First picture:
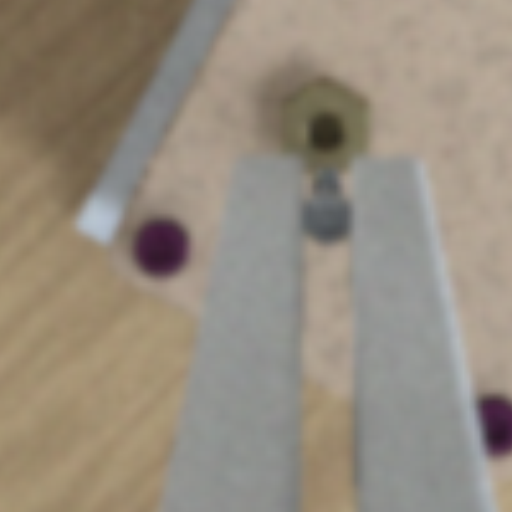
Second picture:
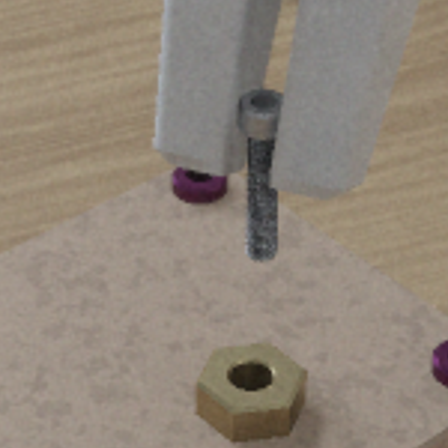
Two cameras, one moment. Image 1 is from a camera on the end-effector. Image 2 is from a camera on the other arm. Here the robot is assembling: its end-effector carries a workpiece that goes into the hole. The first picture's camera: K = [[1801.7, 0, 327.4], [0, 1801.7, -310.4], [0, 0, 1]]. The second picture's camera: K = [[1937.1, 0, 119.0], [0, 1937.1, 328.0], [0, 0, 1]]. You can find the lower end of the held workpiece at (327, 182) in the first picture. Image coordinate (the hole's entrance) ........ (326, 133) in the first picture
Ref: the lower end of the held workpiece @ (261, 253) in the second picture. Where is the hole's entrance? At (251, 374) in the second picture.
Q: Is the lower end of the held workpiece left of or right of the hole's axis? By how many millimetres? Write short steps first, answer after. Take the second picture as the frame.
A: Tip at (261, 253), hole at (251, 374)
Gap along the axis ≈ 13.4 mm
Pushed straight in, it lands at (259, 358)
Its miss has a component of 7.4 px right
Scale that way ≈ 10.07 px/mm
Offset = 7.4 / 10.07 = 0.7 mm
Answer: 0.7 mm right

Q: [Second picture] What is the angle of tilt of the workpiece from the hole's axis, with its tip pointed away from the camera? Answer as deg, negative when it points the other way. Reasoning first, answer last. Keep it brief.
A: If it were straight, the workpiece would be seen about 52° from end-on
It's seen about 51° from end-on
Its tail end leans 52 - 51 = 1° toward the camera, so its tip points away from the camera
Answer: 1

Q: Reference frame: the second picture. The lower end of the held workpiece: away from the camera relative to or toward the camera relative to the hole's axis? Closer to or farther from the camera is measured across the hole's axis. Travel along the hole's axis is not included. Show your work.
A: Tip at (261, 253), hole at (251, 374)
Gap along the axis ≈ 13.4 mm
Pushed straight in, it lands at (259, 358)
Its miss has a component of 15.8 px away from the camera
Scale that way ≈ 6.66 px/mm
Offset = 15.8 / 6.66 = 2.4 mm
Answer: Away
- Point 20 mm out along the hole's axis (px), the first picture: (326, 171)
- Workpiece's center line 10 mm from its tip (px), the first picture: (327, 203)
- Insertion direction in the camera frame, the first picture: [0.00, 0.06, 1.00]
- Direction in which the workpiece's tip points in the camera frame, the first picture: [0.00, 0.07, 1.00]
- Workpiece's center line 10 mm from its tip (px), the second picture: (262, 168)
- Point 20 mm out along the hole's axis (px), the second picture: (254, 213)
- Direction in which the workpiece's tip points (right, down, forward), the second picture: [0.04, 0.75, 0.66]
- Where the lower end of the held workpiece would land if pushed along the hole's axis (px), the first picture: (327, 156)
